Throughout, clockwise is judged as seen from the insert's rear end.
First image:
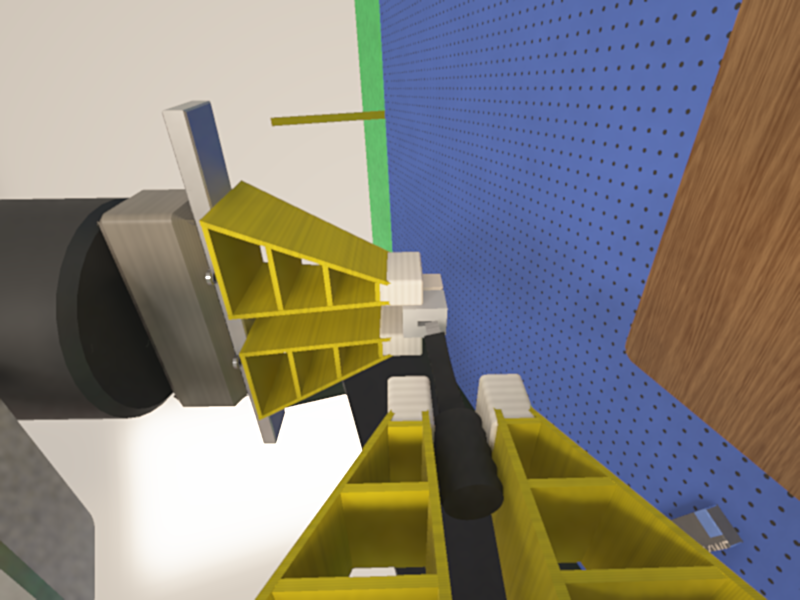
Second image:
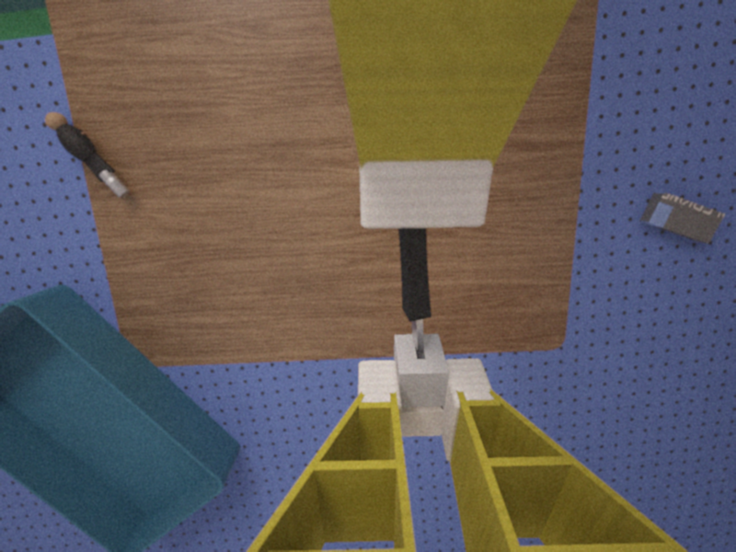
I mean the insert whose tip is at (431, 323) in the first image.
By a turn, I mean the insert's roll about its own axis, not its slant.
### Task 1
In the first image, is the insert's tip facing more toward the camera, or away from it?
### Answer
away
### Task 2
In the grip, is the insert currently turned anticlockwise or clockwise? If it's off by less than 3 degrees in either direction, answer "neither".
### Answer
anticlockwise
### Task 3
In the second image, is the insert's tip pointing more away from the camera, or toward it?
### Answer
away
